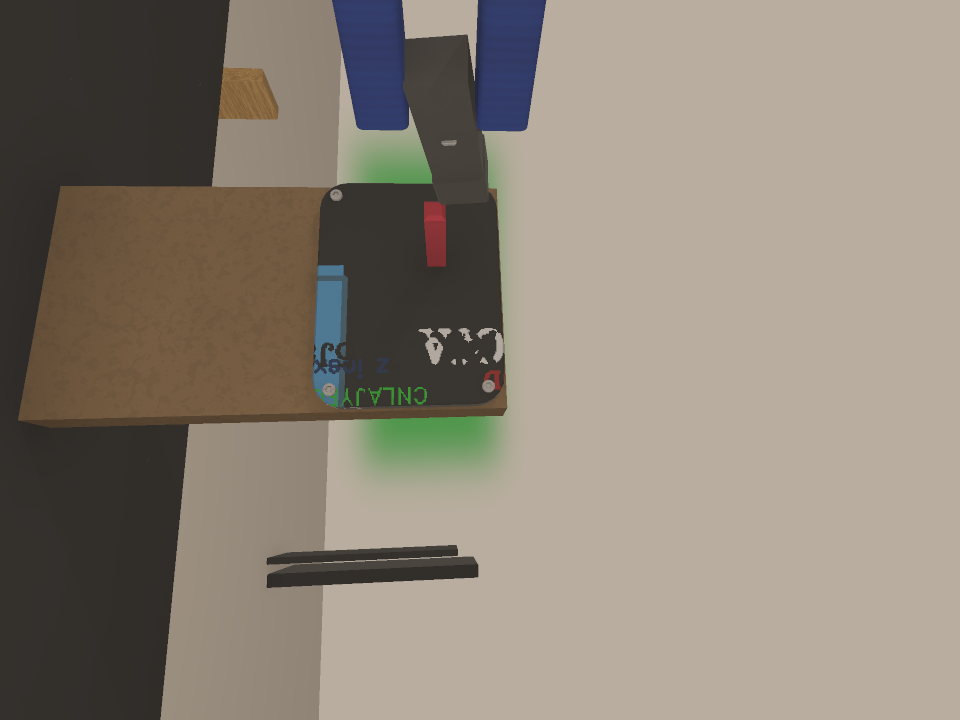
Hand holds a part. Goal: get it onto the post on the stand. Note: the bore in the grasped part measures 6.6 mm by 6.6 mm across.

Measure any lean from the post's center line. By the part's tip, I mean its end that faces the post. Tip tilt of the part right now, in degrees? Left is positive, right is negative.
-8°

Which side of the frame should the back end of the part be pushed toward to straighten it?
Right

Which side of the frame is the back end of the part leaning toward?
Left

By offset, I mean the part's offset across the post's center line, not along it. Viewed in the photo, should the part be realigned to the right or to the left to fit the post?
Left

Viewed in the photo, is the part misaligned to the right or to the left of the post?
Right

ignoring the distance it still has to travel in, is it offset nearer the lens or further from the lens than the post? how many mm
further from the lens, 5.7 mm

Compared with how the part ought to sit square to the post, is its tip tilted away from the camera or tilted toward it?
Away from the camera
